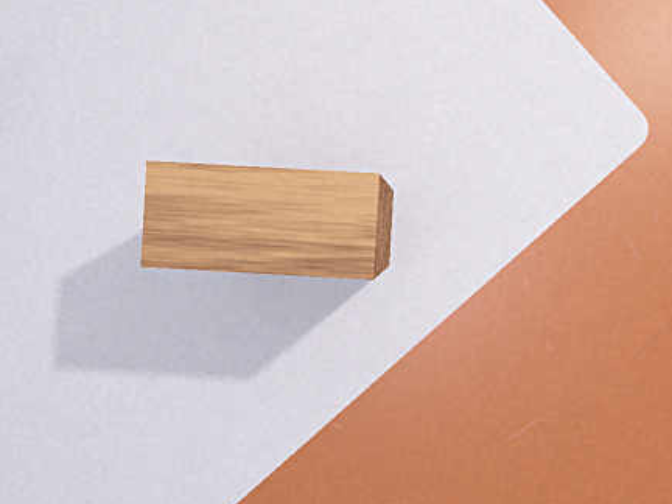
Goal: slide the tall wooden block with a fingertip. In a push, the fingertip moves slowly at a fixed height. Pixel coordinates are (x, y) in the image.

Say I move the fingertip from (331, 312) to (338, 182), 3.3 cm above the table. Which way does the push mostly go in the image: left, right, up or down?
up

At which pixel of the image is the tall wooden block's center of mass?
(288, 222)

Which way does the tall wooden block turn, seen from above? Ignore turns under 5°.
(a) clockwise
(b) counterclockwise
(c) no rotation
b
